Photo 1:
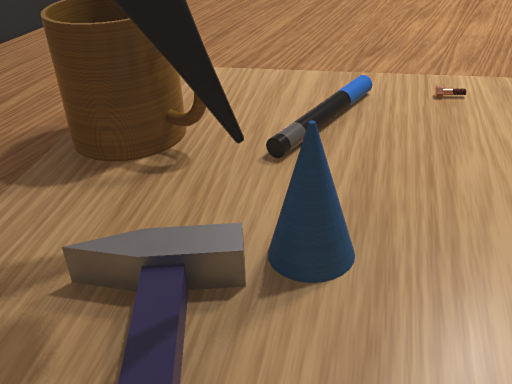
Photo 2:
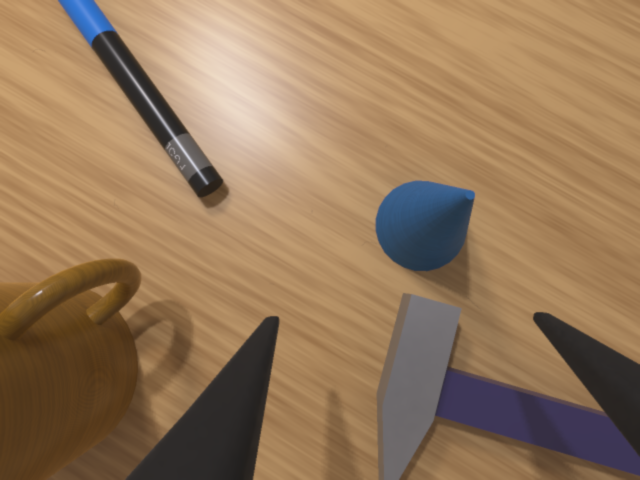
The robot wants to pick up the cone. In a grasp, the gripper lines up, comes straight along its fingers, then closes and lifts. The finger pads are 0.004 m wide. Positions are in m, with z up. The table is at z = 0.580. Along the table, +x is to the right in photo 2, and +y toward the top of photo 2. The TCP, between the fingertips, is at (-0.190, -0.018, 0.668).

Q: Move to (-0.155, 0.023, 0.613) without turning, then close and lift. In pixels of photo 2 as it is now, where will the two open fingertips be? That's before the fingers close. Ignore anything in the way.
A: (370, 219) and (550, 215)

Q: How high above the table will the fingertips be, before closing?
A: 0.033 m

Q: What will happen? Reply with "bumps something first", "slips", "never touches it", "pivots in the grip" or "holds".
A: holds

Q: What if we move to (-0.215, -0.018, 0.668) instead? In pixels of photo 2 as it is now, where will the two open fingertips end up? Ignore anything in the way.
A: (201, 320) and (454, 316)

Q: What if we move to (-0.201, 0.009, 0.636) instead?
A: (262, 245) and (465, 242)
